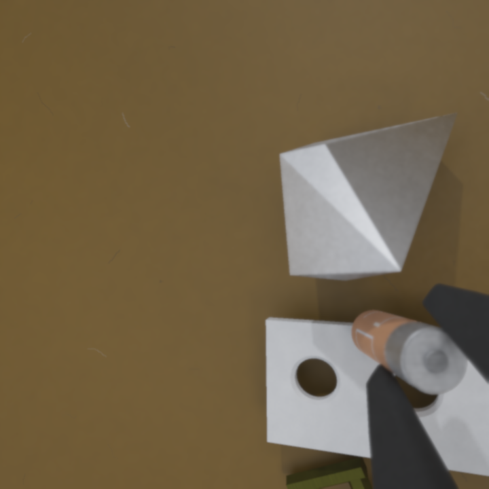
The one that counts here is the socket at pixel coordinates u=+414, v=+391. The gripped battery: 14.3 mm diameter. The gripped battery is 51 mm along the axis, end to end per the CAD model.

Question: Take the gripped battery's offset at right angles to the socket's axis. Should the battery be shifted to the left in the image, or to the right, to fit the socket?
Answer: It should be shifted to the right.
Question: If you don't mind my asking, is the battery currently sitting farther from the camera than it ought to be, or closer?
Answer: closer
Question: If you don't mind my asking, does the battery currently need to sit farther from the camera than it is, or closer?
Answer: farther
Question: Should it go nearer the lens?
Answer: No
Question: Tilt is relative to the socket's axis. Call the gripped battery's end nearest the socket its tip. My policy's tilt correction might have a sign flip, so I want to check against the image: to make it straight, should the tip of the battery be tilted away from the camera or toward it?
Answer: The tip should be tilted toward the camera.
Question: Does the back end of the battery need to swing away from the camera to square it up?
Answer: Yes
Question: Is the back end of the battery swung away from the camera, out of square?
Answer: No
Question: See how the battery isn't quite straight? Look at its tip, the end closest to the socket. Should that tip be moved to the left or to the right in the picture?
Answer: Right
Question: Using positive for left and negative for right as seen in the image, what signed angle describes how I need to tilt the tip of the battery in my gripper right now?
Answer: -17.9°
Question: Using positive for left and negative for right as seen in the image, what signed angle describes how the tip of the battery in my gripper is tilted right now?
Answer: 17.9°
